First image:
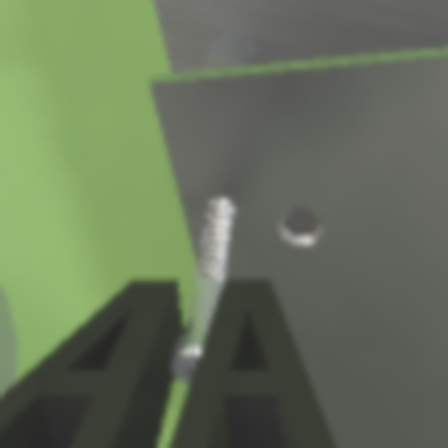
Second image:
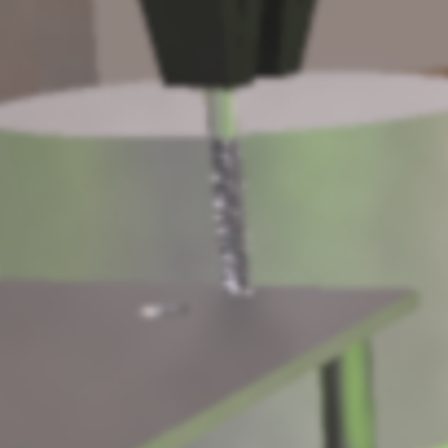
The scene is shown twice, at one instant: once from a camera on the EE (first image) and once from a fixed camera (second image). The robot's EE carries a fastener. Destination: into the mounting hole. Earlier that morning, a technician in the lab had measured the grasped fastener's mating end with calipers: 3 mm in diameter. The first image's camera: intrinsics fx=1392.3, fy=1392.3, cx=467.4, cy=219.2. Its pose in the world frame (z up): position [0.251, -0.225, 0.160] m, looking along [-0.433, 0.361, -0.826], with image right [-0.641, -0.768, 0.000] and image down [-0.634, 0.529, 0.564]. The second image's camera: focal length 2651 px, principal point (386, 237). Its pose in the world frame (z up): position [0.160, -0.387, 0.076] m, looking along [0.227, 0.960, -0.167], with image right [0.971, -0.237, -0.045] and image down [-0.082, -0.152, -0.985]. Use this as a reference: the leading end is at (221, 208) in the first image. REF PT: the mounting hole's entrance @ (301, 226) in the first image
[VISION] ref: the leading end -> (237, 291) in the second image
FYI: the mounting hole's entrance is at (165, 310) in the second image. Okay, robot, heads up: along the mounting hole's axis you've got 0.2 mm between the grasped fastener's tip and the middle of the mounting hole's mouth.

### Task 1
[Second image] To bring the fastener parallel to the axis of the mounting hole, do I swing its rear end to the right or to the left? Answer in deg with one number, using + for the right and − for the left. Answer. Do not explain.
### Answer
1.7

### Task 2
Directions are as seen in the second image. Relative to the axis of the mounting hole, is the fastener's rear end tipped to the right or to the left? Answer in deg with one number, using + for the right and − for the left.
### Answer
-1.7

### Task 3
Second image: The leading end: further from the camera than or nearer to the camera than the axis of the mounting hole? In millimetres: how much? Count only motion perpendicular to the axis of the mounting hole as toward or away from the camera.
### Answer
Further, 6.2 mm

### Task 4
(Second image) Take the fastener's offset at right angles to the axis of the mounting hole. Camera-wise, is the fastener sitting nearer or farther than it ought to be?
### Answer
farther

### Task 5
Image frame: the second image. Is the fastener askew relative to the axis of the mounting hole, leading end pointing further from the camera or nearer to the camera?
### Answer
Further
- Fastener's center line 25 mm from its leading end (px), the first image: (197, 352)
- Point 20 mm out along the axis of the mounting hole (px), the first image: (281, 338)
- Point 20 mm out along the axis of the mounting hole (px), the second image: (151, 90)
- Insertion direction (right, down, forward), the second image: [0.04, 0.99, 0.17]
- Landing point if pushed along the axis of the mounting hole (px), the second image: (237, 294)
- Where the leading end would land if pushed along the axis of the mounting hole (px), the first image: (221, 207)
